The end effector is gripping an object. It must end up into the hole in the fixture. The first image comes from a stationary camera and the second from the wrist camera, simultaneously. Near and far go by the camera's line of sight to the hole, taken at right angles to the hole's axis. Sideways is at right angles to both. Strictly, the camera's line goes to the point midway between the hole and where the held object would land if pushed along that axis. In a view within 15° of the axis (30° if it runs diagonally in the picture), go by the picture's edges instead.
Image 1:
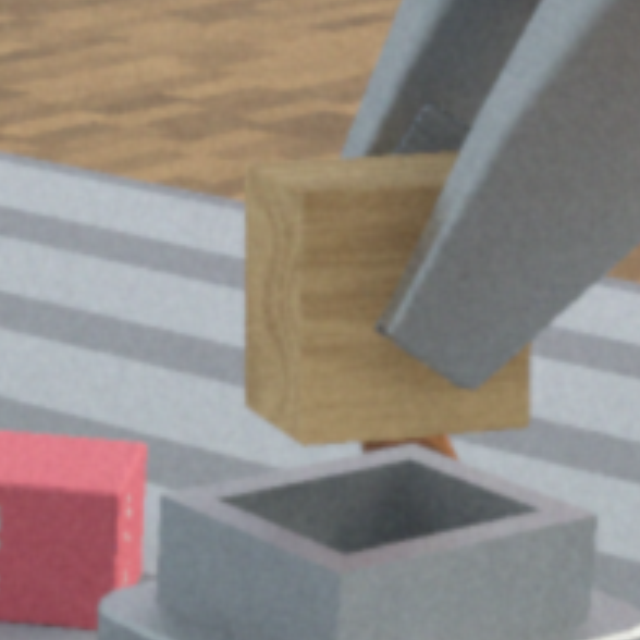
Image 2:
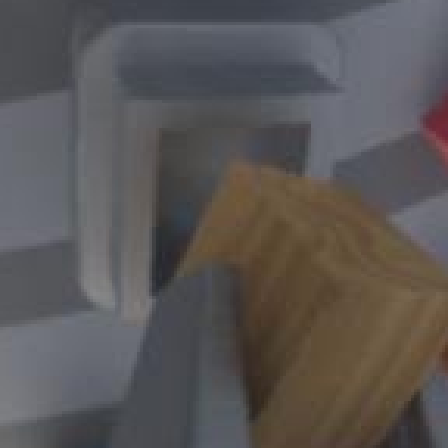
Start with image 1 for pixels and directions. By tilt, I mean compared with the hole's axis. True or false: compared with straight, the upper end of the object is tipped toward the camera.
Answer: False
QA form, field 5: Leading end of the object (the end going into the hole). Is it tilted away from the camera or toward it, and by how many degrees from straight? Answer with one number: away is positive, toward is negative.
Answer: -3°
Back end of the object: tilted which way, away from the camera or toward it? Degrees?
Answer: Away from the camera, 3°
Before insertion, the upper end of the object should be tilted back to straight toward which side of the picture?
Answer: Right
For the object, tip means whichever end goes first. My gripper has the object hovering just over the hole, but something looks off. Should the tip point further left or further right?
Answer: Further left.
